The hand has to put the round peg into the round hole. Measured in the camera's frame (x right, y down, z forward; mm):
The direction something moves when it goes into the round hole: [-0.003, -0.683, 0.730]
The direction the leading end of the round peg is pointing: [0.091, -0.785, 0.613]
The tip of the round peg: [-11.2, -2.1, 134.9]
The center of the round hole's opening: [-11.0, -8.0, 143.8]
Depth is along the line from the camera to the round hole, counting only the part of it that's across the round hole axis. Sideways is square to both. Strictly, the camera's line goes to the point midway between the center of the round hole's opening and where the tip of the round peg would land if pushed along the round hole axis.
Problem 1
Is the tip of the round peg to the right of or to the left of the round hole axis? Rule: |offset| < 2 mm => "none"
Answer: none

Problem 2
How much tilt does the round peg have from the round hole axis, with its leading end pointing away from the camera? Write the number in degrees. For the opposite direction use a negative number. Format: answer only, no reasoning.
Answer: -9

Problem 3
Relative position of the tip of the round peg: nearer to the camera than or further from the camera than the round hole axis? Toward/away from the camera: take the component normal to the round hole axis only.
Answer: nearer

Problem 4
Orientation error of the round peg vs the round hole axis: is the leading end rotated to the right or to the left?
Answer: right
